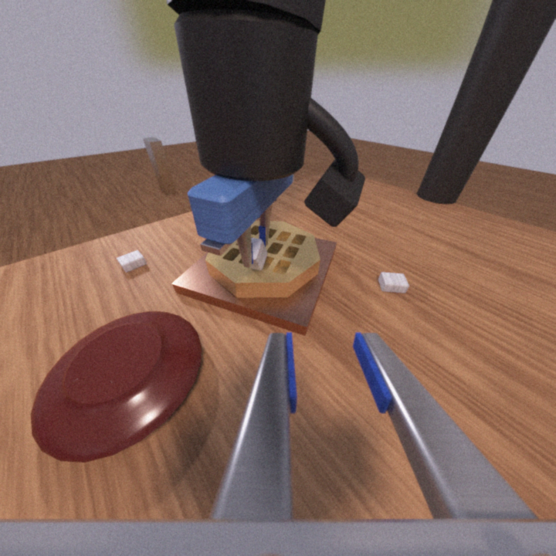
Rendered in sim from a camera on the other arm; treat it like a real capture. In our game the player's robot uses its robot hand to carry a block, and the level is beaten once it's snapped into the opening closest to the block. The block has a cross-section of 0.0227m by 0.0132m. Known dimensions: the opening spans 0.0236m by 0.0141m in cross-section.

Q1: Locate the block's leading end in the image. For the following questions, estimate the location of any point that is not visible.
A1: [259, 260]
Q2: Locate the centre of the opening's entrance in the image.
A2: [264, 262]
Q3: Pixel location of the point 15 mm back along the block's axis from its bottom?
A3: [255, 253]
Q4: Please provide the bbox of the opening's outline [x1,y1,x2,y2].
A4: [254, 255, 274, 270]
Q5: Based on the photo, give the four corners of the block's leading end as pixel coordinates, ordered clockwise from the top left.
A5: [257, 250], [267, 252], [261, 270], [251, 268]
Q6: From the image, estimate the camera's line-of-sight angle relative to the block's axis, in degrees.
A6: 30
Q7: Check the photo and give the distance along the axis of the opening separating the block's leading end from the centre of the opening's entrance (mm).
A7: 5.7
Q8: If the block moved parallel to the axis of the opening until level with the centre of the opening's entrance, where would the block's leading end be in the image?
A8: [259, 264]
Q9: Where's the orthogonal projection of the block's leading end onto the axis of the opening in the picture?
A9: [264, 258]
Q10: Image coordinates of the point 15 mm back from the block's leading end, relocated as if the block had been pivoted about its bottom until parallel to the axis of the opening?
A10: [258, 248]
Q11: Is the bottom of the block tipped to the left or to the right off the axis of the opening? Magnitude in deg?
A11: 12 deg right
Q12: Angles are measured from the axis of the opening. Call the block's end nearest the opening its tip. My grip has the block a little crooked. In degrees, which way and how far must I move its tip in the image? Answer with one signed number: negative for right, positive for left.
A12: 12°
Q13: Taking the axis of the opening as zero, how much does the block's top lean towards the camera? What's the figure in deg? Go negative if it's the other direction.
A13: +25
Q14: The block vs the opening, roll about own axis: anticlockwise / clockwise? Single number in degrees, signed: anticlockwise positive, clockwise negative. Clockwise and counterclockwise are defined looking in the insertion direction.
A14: +3
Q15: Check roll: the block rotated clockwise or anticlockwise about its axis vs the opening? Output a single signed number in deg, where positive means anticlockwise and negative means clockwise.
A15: +3
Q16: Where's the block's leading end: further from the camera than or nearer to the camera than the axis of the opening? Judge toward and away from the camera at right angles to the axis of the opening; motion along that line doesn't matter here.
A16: Nearer
